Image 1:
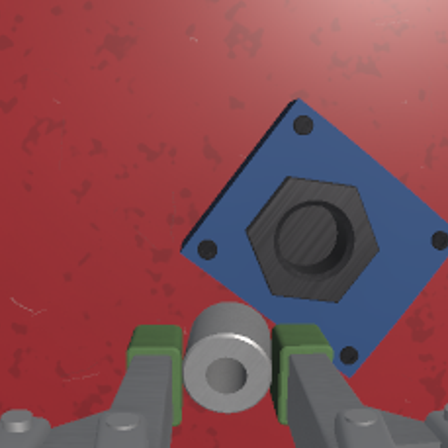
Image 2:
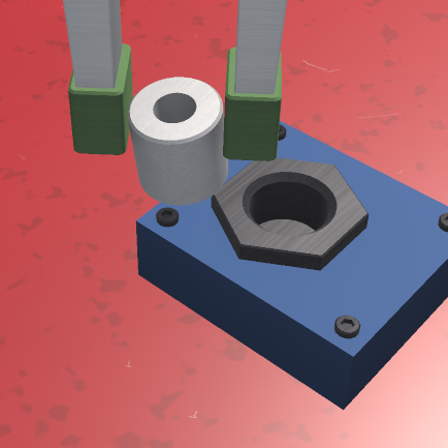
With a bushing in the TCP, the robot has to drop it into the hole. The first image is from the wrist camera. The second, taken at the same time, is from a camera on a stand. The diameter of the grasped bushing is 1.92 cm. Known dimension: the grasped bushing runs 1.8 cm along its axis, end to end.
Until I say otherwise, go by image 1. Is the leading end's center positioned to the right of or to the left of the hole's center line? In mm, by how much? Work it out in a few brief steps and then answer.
Leading end at (229, 339), hole at (314, 241)
Gap along the axis ≈ 25.6 mm
Pushed straight in, it lands at (225, 310)
Its miss has a component of 88.0 px left
Scale that way ≈ 3.6 px/mm
Offset = 88.0 / 3.6 = 24.4 mm
Final answer: left, 24.4 mm

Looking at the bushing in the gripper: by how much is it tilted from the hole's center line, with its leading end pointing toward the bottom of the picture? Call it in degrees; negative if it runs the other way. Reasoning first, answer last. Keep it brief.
Leading end at (229, 339)
10 mm back along its center line: (228, 358)
If it were straight, that would be at (232, 353)
The difference has a component of 4.6 px toward the bottom of the picture
At about 4.22 px/mm, that's 4.6 / 4.22 = 1.1 mm
Its back end leans asin(1.1 / 10) = 6° that way, so its leading end points toward the top of the picture
Final answer: -6

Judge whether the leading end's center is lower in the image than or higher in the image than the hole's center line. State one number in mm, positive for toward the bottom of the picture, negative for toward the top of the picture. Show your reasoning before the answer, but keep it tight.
Leading end at (229, 339), hole at (314, 241)
Gap along the axis ≈ 25.6 mm
Pushed straight in, it lands at (225, 310)
Its miss has a component of 68.8 px toward the bottom of the picture
Scale that way ≈ 3.54 px/mm
Offset = 68.8 / 3.54 = 19.4 mm
Final answer: 19.4

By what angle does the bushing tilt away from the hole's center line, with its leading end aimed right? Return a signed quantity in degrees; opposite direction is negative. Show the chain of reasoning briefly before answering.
Leading end at (229, 339)
10 mm back along its center line: (228, 358)
If it were straight, that would be at (232, 353)
The difference has a component of 3.9 px left
At about 4.5 px/mm, that's 3.9 / 4.5 = 0.9 mm
Its back end leans asin(0.9 / 10) = 5° that way, so its leading end points right
Final answer: 5
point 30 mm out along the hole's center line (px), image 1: (339, 262)
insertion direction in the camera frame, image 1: [-0.01, -0.19, 0.98]
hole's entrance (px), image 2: (289, 202)
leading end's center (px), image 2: (183, 171)
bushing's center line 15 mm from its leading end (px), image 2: (176, 120)
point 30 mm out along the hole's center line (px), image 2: (299, 103)
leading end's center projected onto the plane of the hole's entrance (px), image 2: (183, 255)
